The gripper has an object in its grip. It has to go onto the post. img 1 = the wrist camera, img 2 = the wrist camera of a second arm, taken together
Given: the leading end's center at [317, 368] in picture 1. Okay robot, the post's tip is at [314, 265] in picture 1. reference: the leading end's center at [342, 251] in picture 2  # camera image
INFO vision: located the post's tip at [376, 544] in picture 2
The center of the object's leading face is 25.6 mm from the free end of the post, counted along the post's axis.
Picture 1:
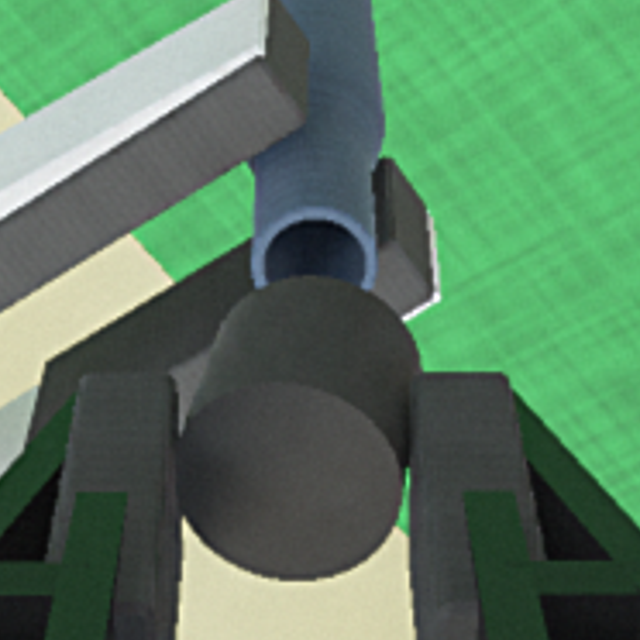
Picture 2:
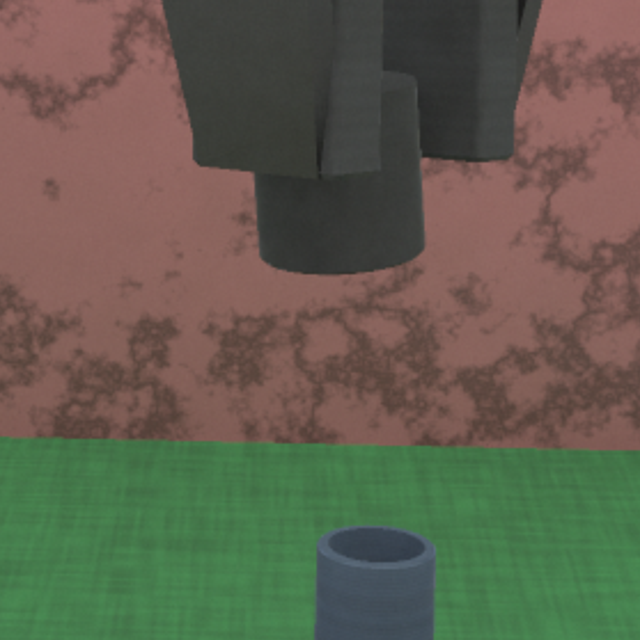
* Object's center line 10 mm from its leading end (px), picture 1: [297, 441]
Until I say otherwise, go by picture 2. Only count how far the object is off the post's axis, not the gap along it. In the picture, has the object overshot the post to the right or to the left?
It has overshot to the left.
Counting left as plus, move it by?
-3.7 mm
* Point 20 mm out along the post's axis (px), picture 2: [381, 320]
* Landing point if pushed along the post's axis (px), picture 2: [335, 533]
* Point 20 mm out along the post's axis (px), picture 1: [317, 384]
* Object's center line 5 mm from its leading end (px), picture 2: [338, 197]
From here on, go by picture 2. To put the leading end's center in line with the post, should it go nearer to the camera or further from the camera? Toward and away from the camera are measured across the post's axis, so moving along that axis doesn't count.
Nearer
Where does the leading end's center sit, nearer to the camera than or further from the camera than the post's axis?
Further
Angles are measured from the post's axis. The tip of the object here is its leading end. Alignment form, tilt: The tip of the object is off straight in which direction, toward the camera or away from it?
The tip is off straight by 6.8° away from the camera.
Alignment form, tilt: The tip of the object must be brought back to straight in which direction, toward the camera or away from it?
The tip must be brought back 6.8° toward the camera.
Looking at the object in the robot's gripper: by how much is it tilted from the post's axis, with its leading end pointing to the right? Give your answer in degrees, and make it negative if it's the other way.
4.8
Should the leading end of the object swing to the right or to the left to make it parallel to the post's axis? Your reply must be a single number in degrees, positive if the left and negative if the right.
4.8
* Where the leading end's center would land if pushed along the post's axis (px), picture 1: [313, 216]
